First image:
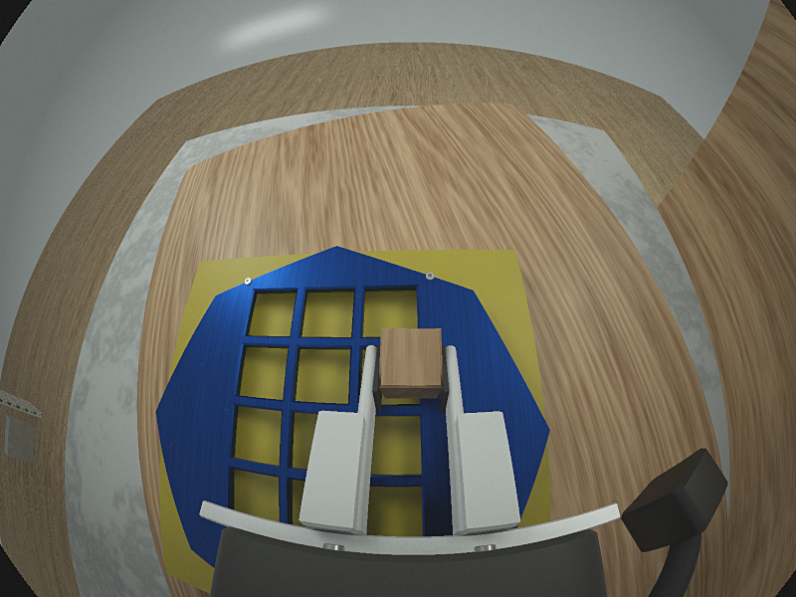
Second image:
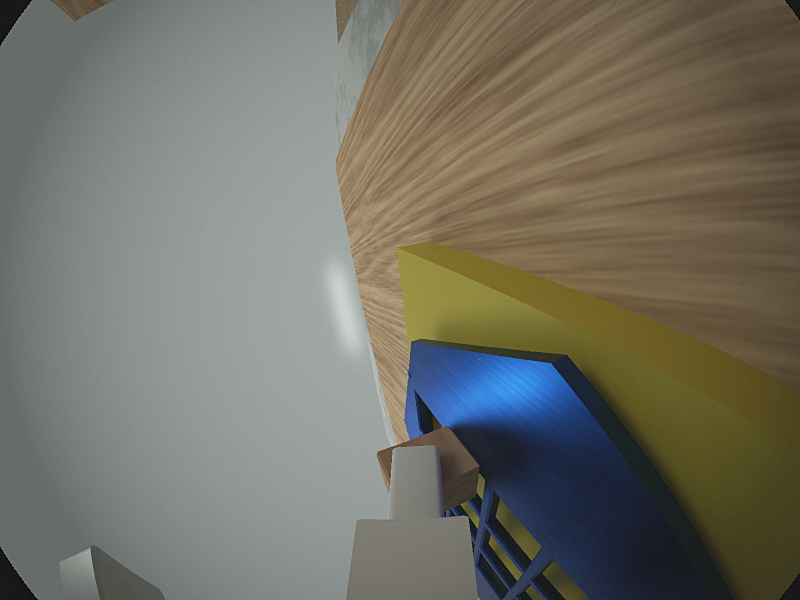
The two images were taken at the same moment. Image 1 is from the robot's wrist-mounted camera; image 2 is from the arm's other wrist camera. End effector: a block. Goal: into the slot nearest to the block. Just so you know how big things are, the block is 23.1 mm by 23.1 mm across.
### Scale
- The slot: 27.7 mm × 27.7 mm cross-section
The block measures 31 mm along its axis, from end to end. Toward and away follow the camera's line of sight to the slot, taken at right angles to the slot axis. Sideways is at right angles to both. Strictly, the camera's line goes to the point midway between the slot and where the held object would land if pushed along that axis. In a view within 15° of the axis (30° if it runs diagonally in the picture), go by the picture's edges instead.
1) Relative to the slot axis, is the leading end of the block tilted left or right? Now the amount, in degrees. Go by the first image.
0.0°
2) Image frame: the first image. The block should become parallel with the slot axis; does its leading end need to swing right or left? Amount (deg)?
0.0°
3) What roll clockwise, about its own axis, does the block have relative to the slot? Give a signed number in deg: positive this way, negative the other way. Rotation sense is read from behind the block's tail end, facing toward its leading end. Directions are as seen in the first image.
1.4
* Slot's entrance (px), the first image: (389, 374)
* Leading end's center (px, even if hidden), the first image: (410, 374)
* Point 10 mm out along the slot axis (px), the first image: (388, 369)
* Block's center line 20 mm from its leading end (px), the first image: (410, 363)
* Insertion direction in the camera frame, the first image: [0.01, 0.46, 0.89]
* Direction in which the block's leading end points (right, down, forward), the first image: [0.01, 0.46, 0.89]
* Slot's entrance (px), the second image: (463, 474)
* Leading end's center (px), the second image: (463, 461)
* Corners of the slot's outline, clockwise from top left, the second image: (447, 433), (483, 479), (479, 513), (448, 470)
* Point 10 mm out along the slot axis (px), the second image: (441, 484)
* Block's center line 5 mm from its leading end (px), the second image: (452, 466)
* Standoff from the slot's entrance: 0.1 mm
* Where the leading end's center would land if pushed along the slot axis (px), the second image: (463, 461)
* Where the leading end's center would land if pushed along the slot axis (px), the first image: (410, 374)
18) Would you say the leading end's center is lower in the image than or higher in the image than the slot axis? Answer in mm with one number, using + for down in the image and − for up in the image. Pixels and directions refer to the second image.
-5.1
